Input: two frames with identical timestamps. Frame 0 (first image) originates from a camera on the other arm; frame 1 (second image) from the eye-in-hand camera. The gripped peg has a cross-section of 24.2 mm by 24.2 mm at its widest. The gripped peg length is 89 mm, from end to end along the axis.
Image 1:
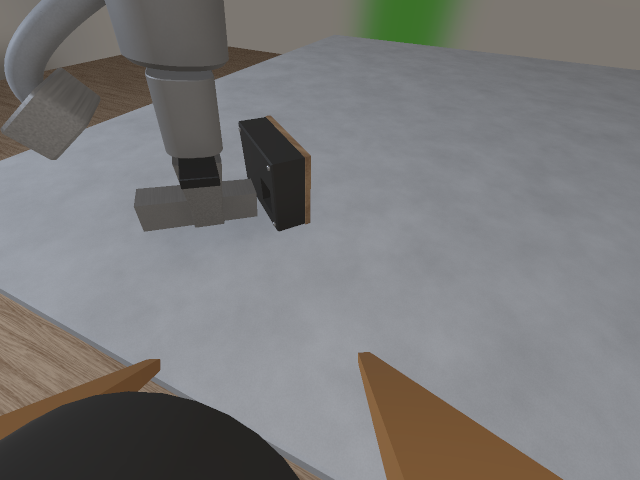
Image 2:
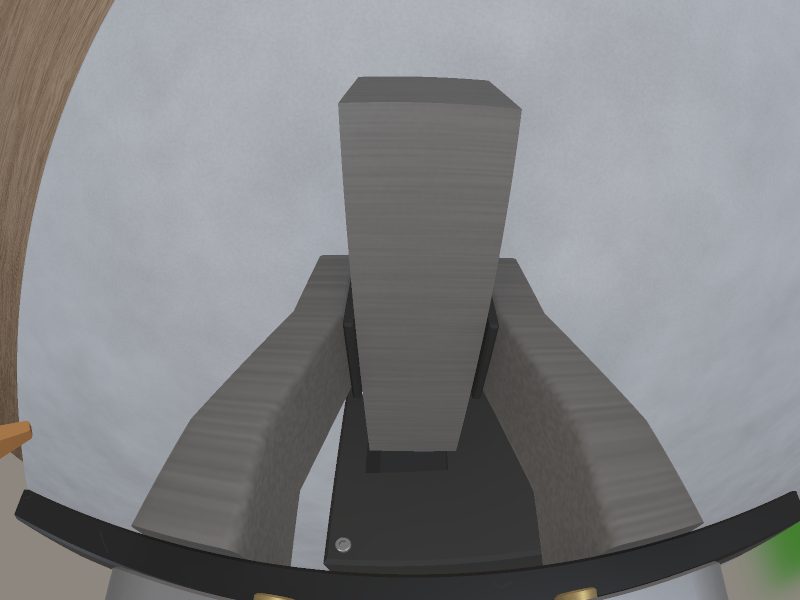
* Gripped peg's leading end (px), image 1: x=254, y=197
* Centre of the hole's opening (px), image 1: x=266, y=195
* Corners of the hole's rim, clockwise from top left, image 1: x=260, y=176, x=269, y=190, x=272, y=213, x=263, y=199
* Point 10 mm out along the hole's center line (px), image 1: x=255, y=198
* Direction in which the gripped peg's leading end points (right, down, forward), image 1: [0.92, -0.17, 0.34]
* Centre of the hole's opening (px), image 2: x=406, y=438
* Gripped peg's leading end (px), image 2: x=412, y=415
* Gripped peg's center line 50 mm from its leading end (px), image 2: x=419, y=282
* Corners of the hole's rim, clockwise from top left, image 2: x=370, y=410, x=443, y=406, x=448, y=469, x=365, y=473
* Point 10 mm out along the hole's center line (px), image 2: x=403, y=419
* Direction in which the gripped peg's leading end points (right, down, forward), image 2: [-0.01, 0.76, 0.65]
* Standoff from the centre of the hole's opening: 10.5 mm
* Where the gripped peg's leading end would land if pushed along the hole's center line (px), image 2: x=415, y=435
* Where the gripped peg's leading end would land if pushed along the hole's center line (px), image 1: x=265, y=194
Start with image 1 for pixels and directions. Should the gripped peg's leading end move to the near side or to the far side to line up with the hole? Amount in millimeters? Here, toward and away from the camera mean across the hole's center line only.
Near side, 2.9 mm
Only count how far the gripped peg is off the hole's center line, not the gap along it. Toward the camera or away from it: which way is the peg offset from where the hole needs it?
Away
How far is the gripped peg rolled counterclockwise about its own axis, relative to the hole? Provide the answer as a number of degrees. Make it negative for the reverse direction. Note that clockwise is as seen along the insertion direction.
0
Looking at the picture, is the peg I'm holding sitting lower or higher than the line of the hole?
higher
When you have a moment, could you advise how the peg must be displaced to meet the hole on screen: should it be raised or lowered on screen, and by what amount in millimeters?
Lowered, 0.8 mm
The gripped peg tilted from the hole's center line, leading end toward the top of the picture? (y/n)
No
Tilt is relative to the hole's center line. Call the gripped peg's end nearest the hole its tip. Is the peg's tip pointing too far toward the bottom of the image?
Yes
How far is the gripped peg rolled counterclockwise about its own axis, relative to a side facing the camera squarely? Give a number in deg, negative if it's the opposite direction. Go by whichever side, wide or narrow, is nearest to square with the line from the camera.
-35
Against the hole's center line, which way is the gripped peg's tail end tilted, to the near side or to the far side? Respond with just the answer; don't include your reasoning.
Far side
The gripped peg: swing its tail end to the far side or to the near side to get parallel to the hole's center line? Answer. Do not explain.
Near side
